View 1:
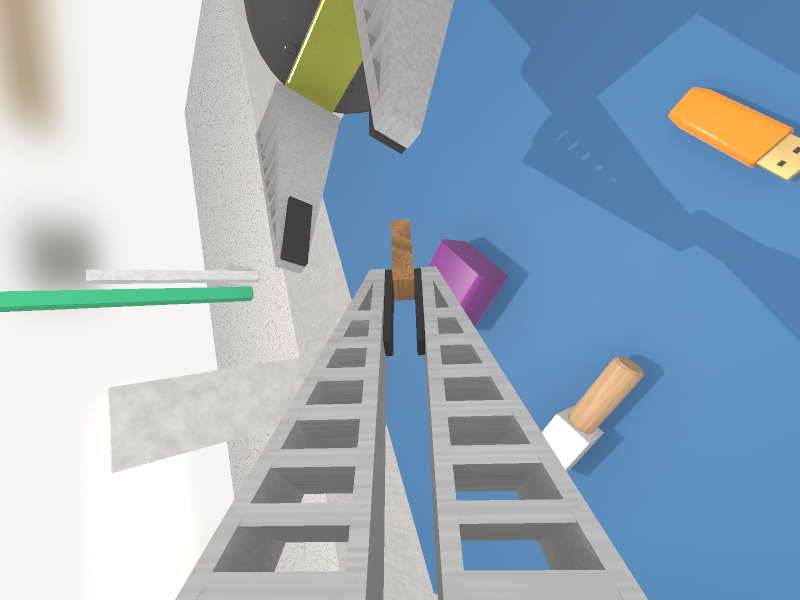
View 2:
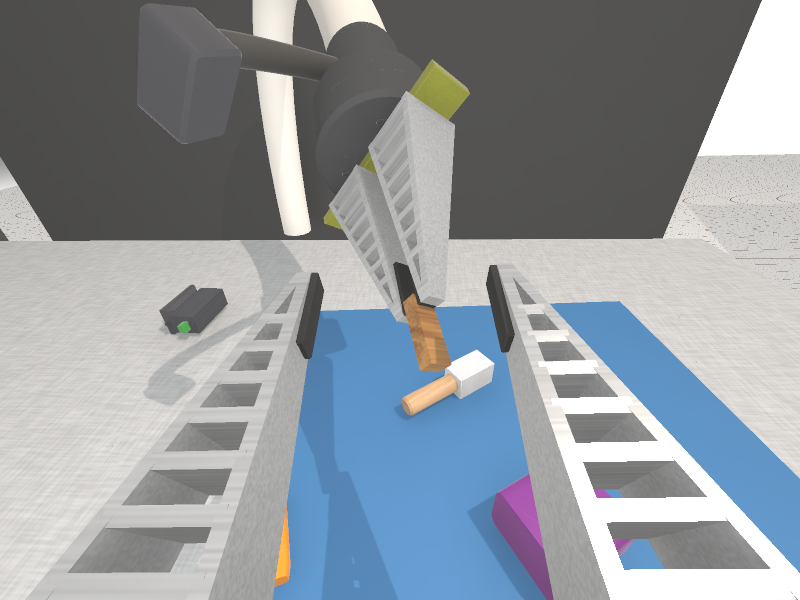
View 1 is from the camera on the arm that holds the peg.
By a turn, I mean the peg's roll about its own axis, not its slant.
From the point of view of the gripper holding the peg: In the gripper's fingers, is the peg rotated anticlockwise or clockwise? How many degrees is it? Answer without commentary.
0°
